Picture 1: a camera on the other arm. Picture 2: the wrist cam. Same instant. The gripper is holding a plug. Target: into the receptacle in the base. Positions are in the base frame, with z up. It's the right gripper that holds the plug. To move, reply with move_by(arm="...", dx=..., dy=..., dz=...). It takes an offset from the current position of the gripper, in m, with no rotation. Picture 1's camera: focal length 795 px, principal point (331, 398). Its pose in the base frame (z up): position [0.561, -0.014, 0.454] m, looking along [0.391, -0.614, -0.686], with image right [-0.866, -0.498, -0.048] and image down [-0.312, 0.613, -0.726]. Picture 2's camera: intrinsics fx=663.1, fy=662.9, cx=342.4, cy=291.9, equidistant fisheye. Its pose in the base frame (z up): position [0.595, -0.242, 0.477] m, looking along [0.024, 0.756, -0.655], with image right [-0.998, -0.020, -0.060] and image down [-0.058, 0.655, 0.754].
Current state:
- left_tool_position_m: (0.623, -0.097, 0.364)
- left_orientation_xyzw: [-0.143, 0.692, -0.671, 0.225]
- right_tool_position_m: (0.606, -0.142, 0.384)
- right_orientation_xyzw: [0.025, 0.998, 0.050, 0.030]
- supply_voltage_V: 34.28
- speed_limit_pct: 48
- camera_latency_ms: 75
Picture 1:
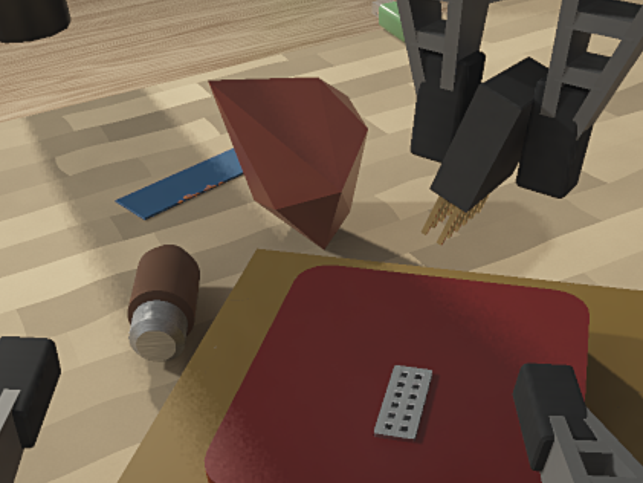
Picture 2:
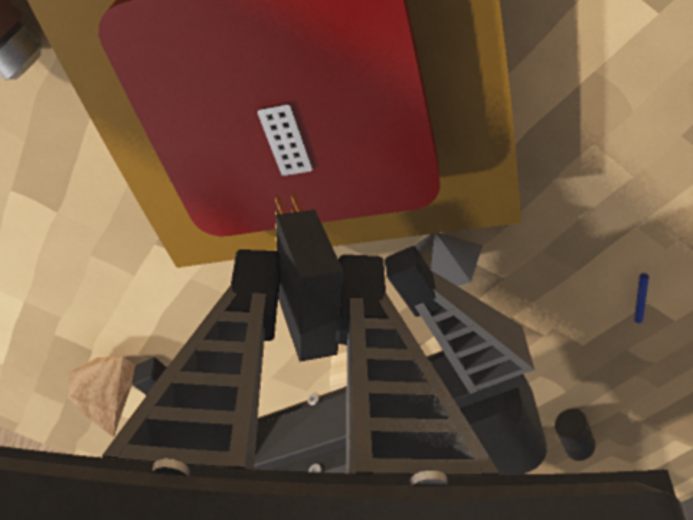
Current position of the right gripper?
(0.606, -0.142, 0.384)

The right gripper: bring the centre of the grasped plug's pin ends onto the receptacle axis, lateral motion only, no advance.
move_by(arm="right", dx=0.006, dy=0.008, dz=0.000)

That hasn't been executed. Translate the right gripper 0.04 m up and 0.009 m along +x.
move_by(arm="right", dx=0.009, dy=0.000, dz=0.040)
